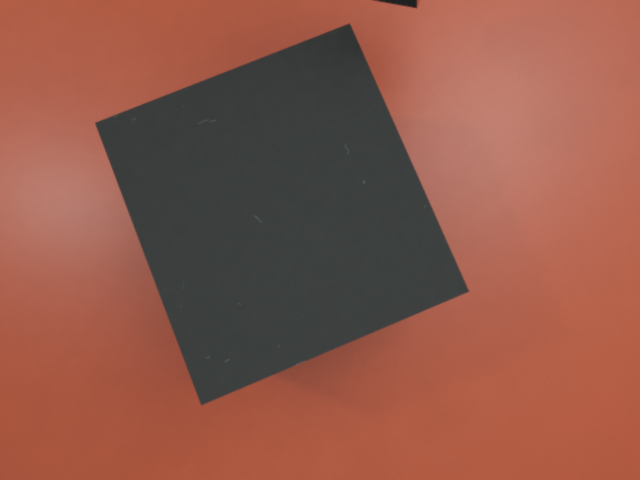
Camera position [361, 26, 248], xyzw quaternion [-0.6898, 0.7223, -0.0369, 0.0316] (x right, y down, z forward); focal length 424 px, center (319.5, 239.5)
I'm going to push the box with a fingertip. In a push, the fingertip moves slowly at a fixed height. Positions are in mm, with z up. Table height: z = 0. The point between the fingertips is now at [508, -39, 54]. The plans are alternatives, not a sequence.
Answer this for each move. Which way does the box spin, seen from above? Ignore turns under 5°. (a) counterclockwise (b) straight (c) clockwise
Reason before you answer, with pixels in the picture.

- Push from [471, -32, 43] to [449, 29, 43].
Center of mass: [286, 221]
Path: [422, 59] to [304, 106]
Looking along the push, its line passes 51 mm right of the center of mass.
Pushing on the right turns it counterclockwise.
Answer: a

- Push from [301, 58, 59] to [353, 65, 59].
Center of mass: [286, 221]
Path: [250, 425] to [230, 304]
Looking along the push, its line passes 30 mm left of the center of mass.
Pushing on the left turns it clockwise.
Answer: c

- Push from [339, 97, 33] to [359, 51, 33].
Center of mass: [286, 221]
Path: [178, 333] to [268, 288]
Looking along the push, its line passes 24 mm right of the center of mass.
Pushing on the right turns it counterclockwise.
Answer: a
